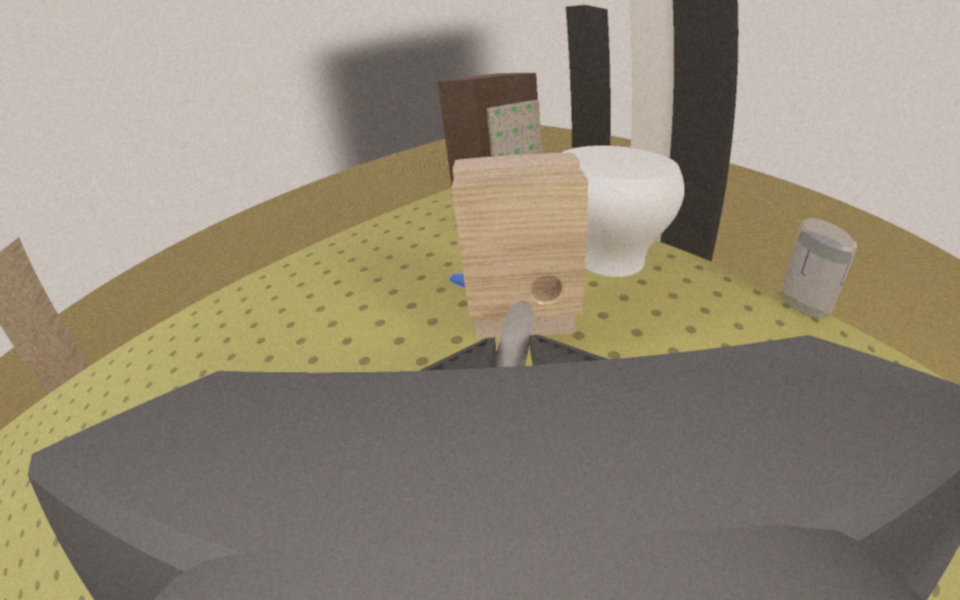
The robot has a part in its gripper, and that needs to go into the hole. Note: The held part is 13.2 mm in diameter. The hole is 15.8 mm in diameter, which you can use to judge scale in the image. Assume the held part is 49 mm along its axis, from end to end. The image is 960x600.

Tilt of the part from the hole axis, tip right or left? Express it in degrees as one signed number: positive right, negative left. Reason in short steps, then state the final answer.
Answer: Tip at (523, 306)
30 mm back along its center line: (513, 347)
If it were straight, that would be at (527, 347)
The difference has a component of 13.6 px left
At about 2.31 px/mm, that's 13.6 / 2.31 = 5.9 mm
Its rear end leans asin(5.9 / 30) = 11° that way, so its tip points right
Final answer: 11

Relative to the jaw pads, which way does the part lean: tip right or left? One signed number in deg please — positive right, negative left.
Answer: 11

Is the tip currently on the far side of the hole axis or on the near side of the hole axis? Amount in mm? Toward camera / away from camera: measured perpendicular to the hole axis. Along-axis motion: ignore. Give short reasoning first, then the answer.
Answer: Tip at (523, 306), hole at (547, 290)
Gap along the axis ≈ 6.9 mm
Pushed straight in, it lands at (522, 297)
Its miss has a component of 3.5 px to the far side
Scale that way ≈ 1.62 px/mm
Offset = 3.5 / 1.62 = 2.2 mm
Final answer: 2.2 mm to the far side

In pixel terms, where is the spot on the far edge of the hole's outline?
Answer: (548, 302)

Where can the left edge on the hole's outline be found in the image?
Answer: (531, 292)

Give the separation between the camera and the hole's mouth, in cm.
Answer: 19.5 cm

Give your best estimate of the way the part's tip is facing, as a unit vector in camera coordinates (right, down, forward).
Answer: [0.22, -0.58, 0.78]
